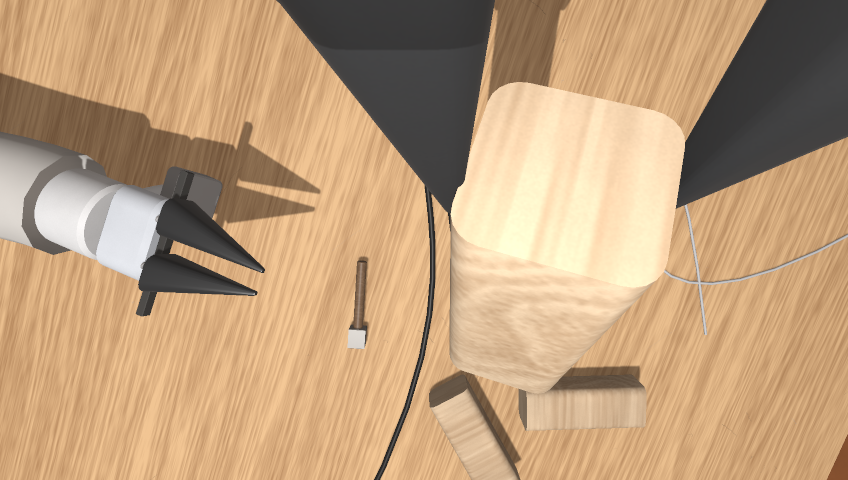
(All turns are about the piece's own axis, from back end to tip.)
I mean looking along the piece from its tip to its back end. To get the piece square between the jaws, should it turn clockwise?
yes
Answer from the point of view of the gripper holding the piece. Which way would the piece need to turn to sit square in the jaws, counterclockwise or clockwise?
counterclockwise
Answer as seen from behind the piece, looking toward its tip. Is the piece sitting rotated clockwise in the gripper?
yes
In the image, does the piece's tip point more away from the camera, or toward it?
away
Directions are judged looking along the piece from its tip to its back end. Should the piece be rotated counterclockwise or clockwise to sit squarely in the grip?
clockwise
